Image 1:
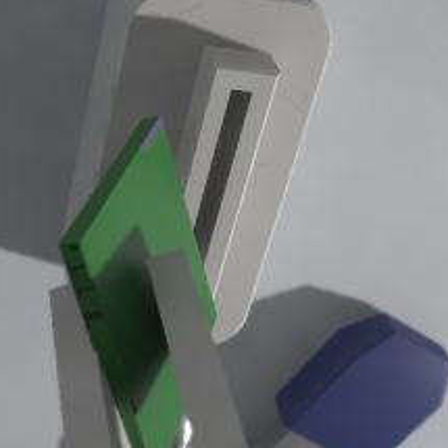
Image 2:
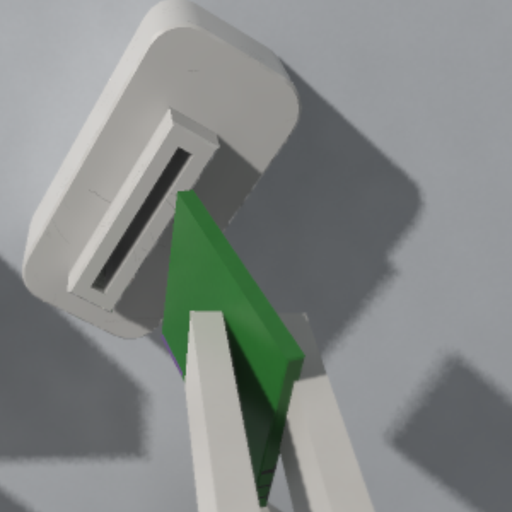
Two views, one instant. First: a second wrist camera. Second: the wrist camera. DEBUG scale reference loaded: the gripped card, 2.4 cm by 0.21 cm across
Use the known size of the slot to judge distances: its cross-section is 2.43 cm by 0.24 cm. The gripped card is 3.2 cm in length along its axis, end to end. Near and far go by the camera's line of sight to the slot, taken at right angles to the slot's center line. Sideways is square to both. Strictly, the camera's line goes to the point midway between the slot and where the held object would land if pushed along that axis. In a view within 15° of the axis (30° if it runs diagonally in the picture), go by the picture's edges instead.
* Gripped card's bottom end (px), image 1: [181, 219]
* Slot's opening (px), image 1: [214, 190]
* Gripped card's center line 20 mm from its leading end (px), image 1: [140, 304]
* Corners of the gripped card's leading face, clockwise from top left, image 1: [142, 118], [161, 114], [217, 314], [199, 317]
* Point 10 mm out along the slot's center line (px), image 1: [231, 231]
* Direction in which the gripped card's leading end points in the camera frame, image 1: [0.35, -0.47, 0.81]
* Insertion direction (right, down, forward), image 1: [0.02, -0.55, 0.84]
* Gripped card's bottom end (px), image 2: [175, 267]
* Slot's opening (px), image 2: [139, 224]
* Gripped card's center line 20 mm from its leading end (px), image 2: [233, 366]
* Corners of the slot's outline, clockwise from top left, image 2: [178, 146], [193, 155], [104, 294], [90, 287]
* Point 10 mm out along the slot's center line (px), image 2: [141, 256]
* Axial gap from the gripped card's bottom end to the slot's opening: 8.4 mm
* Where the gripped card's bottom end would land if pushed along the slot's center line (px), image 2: [172, 240]
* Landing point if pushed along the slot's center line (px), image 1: [169, 185]

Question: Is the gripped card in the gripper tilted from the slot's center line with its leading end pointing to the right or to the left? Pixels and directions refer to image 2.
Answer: Left

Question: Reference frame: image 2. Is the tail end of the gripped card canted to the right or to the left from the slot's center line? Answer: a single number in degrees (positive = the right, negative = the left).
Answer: +16

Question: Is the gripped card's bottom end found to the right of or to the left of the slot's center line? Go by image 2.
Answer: Right

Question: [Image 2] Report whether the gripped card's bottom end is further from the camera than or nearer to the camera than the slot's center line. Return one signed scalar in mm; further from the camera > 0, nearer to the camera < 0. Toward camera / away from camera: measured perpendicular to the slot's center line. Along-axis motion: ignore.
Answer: +2.9

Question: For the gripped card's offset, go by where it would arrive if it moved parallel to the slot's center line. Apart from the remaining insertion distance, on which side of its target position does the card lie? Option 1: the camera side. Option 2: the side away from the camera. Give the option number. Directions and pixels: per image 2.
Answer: 2

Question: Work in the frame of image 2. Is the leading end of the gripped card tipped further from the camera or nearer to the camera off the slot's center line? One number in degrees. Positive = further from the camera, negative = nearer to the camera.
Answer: -12

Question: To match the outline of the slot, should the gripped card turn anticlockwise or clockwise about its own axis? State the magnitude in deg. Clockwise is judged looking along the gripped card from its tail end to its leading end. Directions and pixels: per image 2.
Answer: 28° clockwise
